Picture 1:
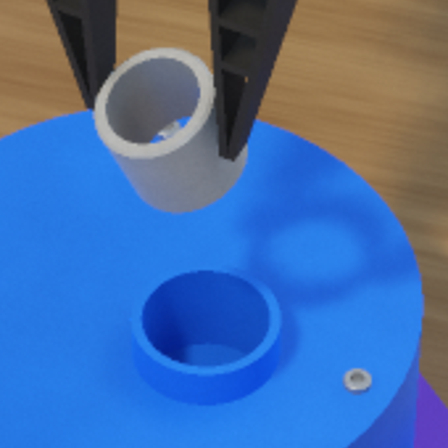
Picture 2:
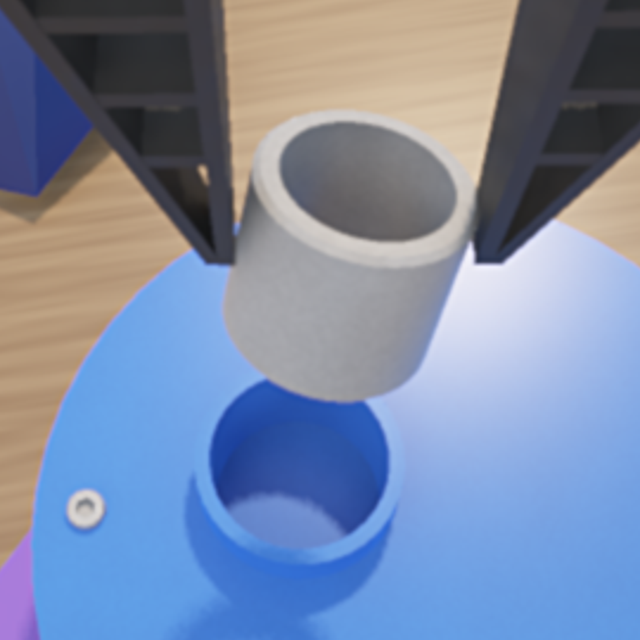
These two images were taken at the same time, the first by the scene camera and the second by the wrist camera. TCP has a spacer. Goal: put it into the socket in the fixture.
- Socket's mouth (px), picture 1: (205, 318)
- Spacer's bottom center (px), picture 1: (189, 158)
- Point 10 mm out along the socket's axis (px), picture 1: (205, 282)
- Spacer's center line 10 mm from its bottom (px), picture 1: (171, 129)
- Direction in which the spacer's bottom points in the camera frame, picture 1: [0.32, 0.42, 0.85]
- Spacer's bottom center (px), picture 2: (325, 318)
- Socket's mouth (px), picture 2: (299, 458)
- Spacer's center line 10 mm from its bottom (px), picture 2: (345, 252)
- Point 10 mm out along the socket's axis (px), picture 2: (300, 434)
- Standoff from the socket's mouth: 43.3 mm
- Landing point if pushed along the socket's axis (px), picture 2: (315, 444)
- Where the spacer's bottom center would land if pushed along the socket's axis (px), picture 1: (190, 320)
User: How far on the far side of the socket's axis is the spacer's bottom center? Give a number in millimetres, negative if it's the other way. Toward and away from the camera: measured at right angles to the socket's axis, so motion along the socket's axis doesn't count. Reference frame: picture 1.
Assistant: -0.6
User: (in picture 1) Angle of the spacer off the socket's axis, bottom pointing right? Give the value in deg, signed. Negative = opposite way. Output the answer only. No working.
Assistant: 18
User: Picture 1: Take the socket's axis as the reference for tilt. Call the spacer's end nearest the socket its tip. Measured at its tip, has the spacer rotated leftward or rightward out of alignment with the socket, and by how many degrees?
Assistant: Rightward, 18°
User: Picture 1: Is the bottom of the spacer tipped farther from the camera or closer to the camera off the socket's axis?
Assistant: Farther
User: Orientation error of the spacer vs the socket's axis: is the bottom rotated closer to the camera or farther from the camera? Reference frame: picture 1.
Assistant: Farther
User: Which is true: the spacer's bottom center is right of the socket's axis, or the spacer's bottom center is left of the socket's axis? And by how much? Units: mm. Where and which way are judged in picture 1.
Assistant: 2.9 mm left
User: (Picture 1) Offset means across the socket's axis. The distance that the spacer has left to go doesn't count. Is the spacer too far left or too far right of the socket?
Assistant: left
